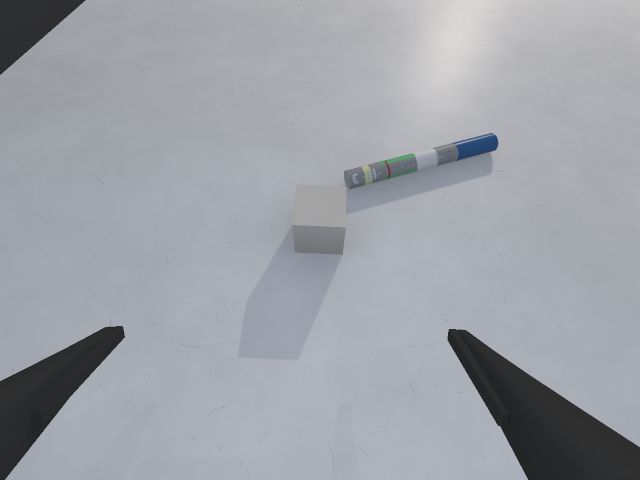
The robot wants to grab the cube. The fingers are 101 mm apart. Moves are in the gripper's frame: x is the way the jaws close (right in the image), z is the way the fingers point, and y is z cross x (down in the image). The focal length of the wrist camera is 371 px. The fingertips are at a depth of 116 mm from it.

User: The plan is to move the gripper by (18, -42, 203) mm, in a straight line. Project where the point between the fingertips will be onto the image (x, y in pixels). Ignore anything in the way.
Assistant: (330, 151)

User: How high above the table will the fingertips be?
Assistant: 28 mm

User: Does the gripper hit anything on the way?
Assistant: No.
